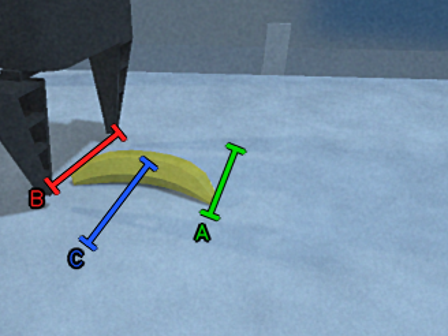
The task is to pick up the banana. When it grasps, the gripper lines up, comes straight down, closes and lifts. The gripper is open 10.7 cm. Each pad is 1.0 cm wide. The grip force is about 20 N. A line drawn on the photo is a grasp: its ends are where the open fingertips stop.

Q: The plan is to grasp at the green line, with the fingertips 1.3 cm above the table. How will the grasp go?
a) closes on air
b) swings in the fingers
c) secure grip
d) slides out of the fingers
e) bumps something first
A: a
